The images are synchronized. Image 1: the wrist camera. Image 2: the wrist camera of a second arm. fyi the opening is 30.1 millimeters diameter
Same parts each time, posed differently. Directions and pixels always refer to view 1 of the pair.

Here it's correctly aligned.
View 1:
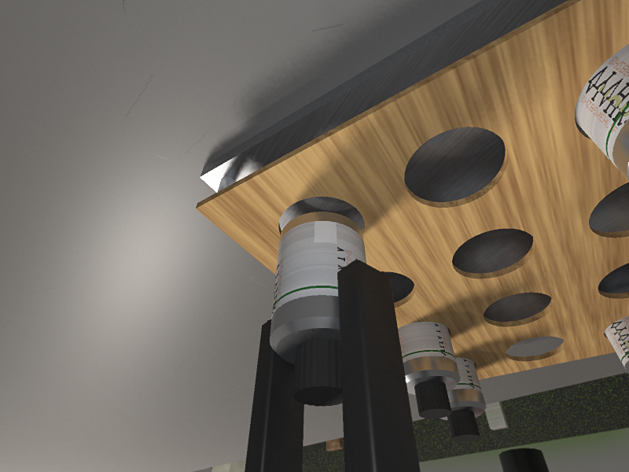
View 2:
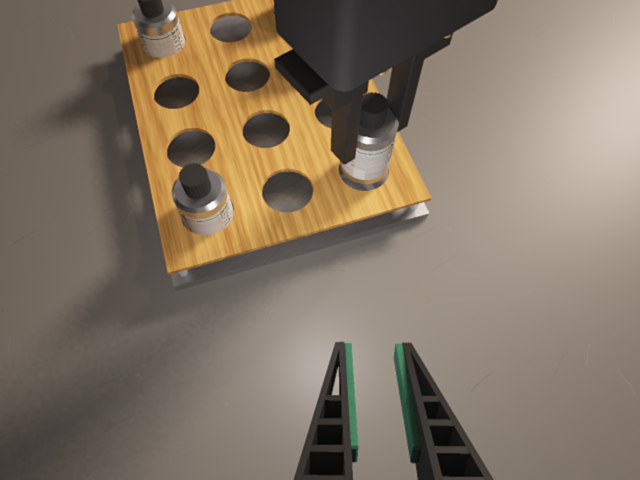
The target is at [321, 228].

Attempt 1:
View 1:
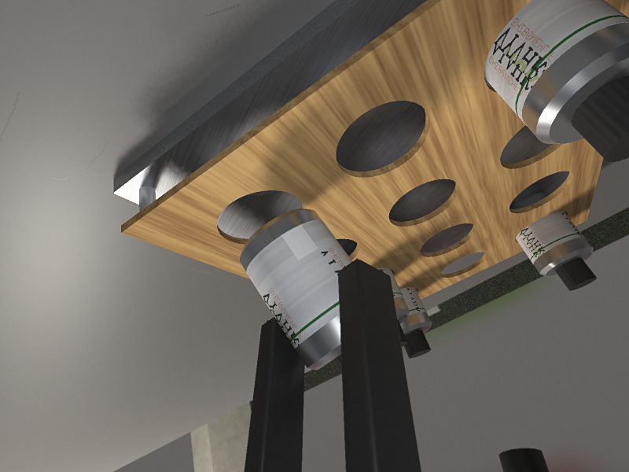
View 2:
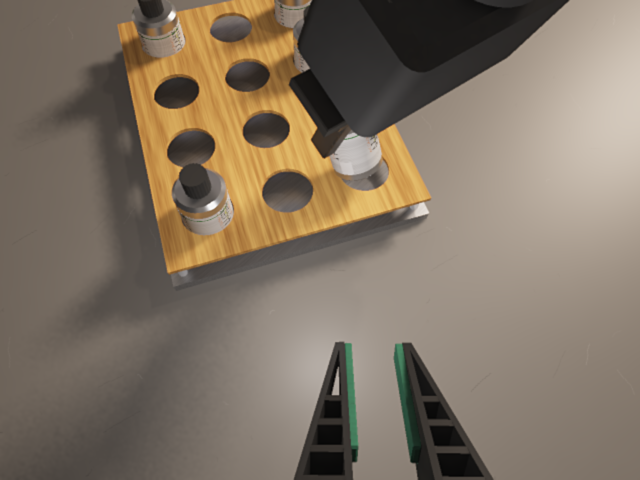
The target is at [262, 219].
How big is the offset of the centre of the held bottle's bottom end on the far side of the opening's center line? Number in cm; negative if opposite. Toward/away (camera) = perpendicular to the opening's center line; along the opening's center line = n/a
-0.54

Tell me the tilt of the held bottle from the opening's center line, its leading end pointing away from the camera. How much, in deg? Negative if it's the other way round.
-13
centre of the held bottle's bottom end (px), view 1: [276, 233]

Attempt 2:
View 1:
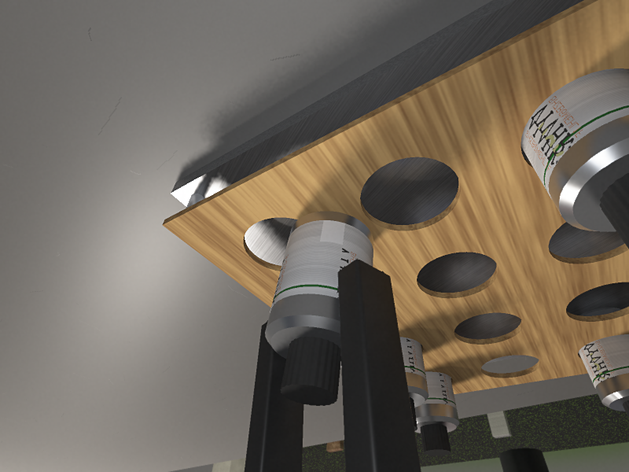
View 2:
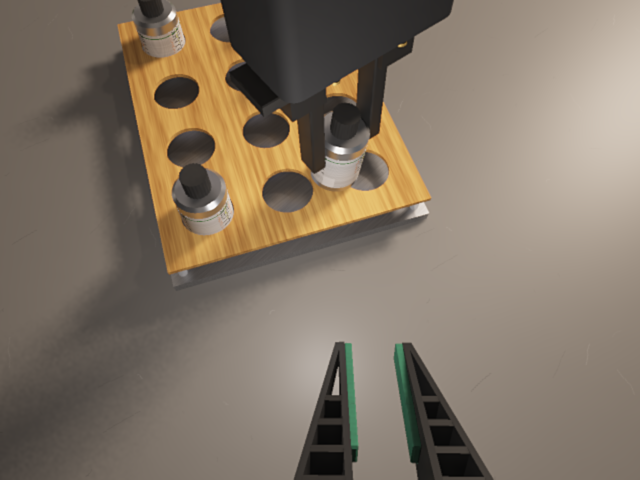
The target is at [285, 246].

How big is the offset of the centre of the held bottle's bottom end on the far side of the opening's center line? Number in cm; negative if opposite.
-0.88

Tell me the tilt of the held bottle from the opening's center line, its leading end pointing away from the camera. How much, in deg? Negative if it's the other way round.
-1
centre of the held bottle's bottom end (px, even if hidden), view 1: [332, 236]
